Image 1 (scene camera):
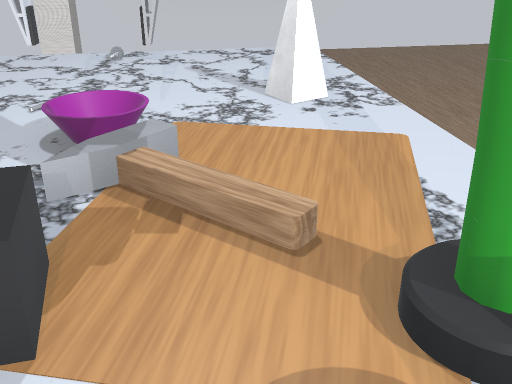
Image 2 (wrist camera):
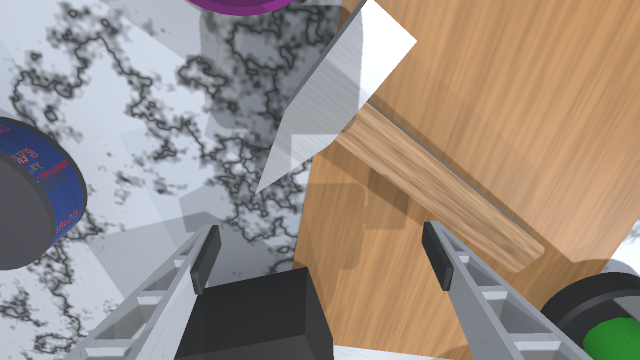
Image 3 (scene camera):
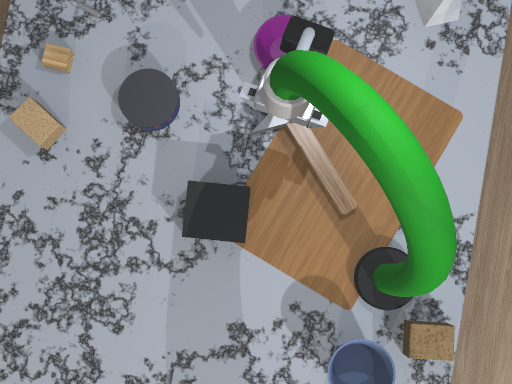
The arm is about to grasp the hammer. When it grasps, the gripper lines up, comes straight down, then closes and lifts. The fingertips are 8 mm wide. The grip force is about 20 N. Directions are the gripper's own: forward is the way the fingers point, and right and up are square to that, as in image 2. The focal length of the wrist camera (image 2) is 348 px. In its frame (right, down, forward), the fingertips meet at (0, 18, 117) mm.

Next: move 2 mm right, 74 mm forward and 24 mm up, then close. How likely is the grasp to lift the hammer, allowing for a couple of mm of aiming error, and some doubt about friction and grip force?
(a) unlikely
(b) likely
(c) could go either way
c

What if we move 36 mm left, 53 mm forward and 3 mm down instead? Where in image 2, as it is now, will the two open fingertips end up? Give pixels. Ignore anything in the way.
(174, 175) and (316, 173)

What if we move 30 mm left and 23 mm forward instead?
(159, 201) and (330, 199)

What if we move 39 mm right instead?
(335, 232) and (537, 229)

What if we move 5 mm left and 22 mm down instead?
(216, 283) and (402, 280)

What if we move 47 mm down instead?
(237, 332) and (408, 330)

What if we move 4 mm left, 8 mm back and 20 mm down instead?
(210, 298) and (409, 295)

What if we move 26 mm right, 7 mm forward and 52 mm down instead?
(303, 325) and (465, 323)
